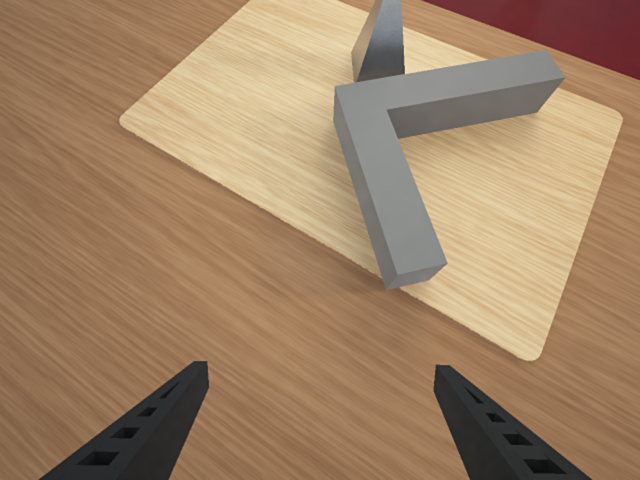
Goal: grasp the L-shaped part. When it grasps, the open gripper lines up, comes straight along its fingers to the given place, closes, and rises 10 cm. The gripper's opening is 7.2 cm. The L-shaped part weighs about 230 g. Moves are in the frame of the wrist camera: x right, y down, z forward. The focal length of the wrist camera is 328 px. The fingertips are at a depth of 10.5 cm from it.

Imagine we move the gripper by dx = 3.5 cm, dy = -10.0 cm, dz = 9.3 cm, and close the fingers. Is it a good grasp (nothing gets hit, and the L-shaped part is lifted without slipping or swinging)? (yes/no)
no
